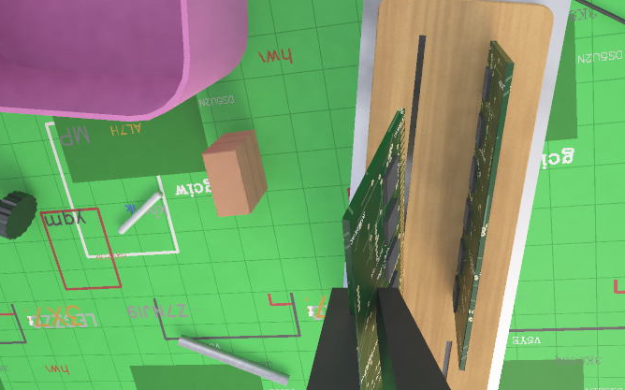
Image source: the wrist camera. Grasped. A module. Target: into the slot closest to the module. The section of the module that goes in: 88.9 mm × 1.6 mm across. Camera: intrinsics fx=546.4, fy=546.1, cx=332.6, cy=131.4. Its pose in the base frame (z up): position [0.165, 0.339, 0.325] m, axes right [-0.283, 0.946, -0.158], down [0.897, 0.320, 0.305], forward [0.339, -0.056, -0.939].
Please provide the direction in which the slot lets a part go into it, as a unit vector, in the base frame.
[0.00, 0.00, -1.00]
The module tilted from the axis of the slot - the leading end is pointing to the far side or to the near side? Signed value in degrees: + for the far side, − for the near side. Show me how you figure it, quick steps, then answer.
Leading end at (401, 233)
30 mm back along its center line: (369, 318)
If it were straight, that would be at (396, 293)
The difference has a component of 33.4 px to the far side
At about 3.45 px/mm, that's 33.4 / 3.45 = 9.7 mm
Its back end leans asin(9.7 / 30) = 19° that way, so its leading end points to the near side
Final answer: -19
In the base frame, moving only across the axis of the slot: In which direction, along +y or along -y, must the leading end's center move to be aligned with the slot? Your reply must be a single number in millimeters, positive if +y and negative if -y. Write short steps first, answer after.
Move right ≈ 0.5 mm, along [-0.25, 0.97, 0.00]
Move to the far side ≈ -10.4 mm, along [0.97, 0.25, 0.00]
y: 0.5 × 0.97 + -10.4 × 0.25 = -2.1 mm
Final answer: -2.1
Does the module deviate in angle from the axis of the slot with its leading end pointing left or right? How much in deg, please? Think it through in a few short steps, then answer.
Leading end at (401, 233)
30 mm back along its center line: (369, 318)
If it were straight, that would be at (396, 293)
The difference has a component of 25.6 px left
At about 4.08 px/mm, that's 25.6 / 4.08 = 6.3 mm
Its back end leans asin(6.3 / 30) = 12° that way, so its leading end points right
Final answer: right, 12 degrees
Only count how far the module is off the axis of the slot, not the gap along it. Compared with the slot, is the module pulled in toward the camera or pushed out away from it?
Pushed out
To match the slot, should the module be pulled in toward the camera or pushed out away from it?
Pulled in
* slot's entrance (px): (408, 173)
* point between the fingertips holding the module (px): (364, 304)
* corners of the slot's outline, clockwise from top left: (418, 41), (425, 41), (398, 287), (393, 286)
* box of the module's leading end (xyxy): [398, 114, 405, 321]
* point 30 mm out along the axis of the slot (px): (404, 215)
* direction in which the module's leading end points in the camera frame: [0.36, -0.57, 0.74]
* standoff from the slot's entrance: 21.1 mm
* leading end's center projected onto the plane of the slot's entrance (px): (404, 203)
